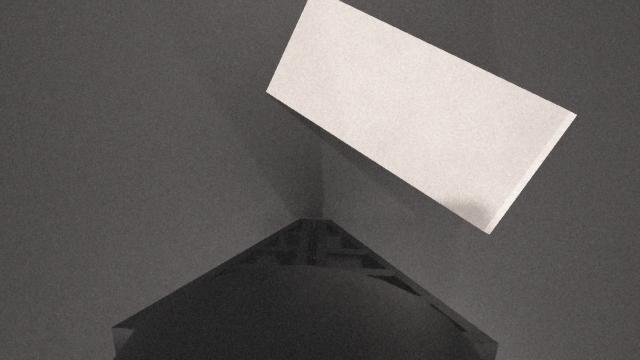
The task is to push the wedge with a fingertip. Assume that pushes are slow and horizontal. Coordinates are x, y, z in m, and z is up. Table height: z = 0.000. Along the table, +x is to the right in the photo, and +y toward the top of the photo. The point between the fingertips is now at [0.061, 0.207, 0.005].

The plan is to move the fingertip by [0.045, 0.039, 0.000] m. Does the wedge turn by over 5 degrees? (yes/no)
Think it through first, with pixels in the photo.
The push goes from [314, 232] to [440, 132].
In the photo, it goes mostly right.
The center of mass is at [419, 113]. Projected to the push's height, it's at [412, 109].
The push's line passes below the center of mass.
Pushing right, below the center of mass, turns it counterclockwise.
Answer: yes
